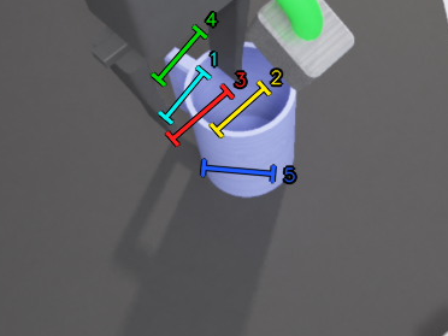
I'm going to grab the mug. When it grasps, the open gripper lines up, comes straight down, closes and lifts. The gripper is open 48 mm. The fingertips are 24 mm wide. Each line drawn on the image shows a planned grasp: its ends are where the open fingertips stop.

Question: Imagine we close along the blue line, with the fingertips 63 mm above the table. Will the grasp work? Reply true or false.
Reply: false
